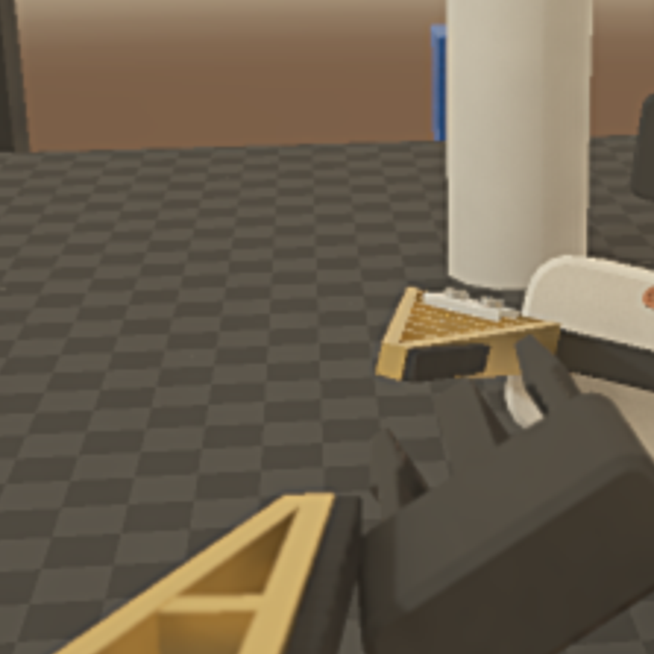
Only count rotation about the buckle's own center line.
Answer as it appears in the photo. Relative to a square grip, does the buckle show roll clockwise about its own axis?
No
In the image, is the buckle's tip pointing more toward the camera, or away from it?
Away
